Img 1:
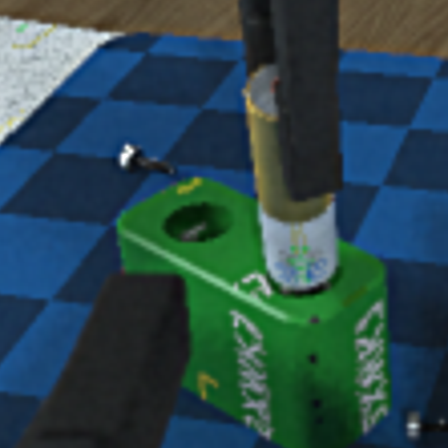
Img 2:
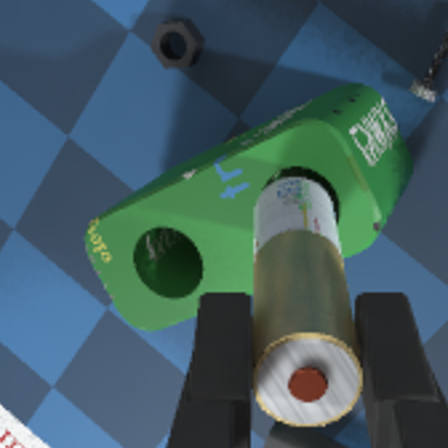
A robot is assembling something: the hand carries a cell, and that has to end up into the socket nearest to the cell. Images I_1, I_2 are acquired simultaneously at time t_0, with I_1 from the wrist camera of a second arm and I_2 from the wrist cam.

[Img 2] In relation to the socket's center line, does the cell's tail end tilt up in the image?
No
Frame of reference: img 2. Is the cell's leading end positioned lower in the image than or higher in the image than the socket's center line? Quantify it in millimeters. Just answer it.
0 mm
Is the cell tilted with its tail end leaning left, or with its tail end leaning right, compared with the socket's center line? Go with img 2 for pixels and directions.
Right
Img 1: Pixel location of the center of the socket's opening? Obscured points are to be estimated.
(303, 274)
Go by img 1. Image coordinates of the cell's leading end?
(301, 259)
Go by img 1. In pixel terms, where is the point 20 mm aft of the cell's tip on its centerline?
(297, 212)
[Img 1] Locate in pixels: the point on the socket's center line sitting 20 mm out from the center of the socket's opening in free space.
(297, 209)
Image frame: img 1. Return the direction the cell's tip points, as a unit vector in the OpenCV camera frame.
[-0.03, 0.67, 0.74]
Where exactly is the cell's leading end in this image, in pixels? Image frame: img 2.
(293, 213)
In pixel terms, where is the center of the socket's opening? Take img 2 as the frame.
(299, 206)
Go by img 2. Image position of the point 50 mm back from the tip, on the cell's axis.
(303, 331)
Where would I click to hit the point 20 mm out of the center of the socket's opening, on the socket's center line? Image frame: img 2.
(273, 235)
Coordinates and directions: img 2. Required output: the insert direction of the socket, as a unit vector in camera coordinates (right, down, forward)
[0.33, -0.28, 0.90]
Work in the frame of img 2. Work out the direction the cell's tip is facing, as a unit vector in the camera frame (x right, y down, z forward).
[0.00, -0.38, 0.93]
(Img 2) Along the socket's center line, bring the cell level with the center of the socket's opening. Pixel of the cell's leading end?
(299, 206)
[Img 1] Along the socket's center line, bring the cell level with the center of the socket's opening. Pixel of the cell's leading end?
(303, 274)
